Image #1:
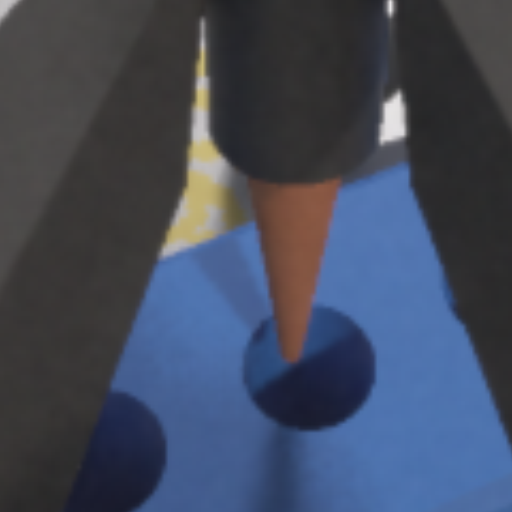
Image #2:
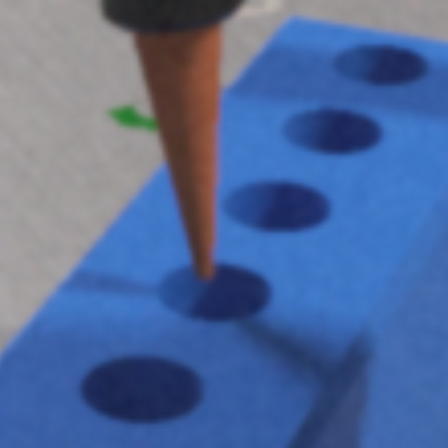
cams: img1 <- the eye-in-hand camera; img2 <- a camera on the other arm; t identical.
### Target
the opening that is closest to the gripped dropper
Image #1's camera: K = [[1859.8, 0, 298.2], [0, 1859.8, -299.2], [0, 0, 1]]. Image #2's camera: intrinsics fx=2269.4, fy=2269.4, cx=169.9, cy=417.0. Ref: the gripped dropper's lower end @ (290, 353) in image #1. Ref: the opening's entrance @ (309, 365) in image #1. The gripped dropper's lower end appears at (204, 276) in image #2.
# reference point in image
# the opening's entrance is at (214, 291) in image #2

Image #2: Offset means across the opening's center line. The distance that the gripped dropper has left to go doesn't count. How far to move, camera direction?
1.2 mm away from the camera.

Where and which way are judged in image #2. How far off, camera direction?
1.2 mm too close to the camera.

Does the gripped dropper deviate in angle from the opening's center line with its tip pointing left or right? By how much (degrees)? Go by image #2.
Right, 8 degrees

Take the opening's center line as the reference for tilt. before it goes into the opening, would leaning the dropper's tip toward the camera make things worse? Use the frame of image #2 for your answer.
yes

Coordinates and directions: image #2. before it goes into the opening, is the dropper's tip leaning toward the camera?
yes

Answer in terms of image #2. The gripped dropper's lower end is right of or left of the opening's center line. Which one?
Left

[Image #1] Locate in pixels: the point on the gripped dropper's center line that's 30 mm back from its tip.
(295, 77)

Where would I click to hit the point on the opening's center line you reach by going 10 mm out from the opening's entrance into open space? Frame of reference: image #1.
(309, 303)

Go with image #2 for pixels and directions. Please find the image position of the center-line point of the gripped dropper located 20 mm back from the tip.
(181, 68)

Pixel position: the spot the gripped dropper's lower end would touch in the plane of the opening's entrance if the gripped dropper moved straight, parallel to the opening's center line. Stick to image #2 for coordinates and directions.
(204, 297)

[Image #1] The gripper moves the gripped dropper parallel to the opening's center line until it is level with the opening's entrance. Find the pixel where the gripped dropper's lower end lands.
(290, 367)

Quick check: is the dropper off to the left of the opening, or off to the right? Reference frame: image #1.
It's off to the left.
